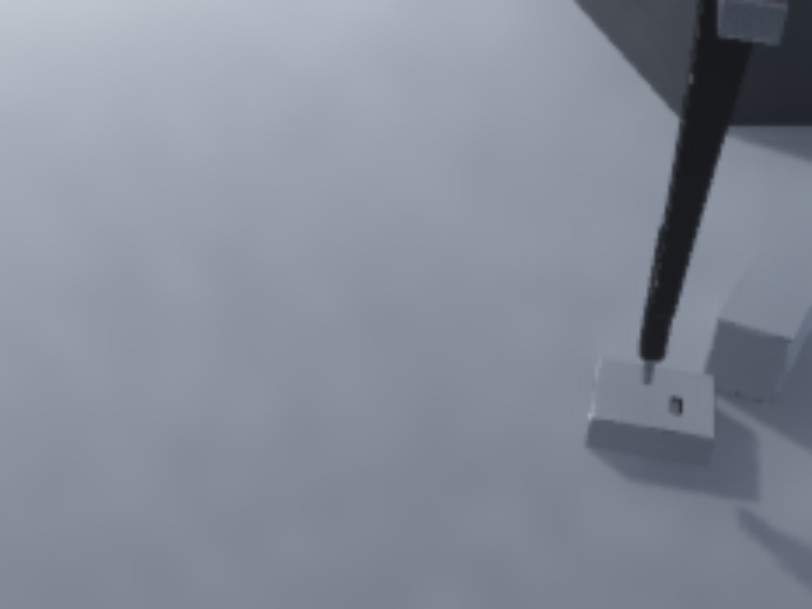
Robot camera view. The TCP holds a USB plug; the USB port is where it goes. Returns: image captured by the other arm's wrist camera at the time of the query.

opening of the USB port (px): [676, 406]
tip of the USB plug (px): [646, 376]
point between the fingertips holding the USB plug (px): [662, 299]
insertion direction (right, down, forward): [-0.08, 0.77, 0.63]
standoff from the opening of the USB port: 10 mm
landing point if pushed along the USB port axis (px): [639, 410]
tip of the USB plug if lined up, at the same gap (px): [684, 372]
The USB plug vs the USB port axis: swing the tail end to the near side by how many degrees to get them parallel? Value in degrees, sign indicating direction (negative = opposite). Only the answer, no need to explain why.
+3
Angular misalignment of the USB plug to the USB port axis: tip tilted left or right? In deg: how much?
2° right
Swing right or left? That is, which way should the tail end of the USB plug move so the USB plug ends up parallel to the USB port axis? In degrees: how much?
2° right
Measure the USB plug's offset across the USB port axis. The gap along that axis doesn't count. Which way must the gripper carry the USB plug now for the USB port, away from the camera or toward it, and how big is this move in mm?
Away from the camera, 5 mm.
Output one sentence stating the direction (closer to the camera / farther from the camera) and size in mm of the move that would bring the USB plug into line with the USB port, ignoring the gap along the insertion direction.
Move it 5 mm farther from the camera.
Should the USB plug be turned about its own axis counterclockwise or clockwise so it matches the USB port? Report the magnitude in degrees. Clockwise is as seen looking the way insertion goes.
Hard to tell from this view: probably between 27° clockwise and 19° counterclockwise. I'd look again from closer, or from another side.
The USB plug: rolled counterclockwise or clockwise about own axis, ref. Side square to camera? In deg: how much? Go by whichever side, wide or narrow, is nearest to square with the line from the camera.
Hard to tell from this view: probably between 24° clockwise and 21° counterclockwise. A closer look or another angle would help.
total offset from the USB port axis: 10 mm
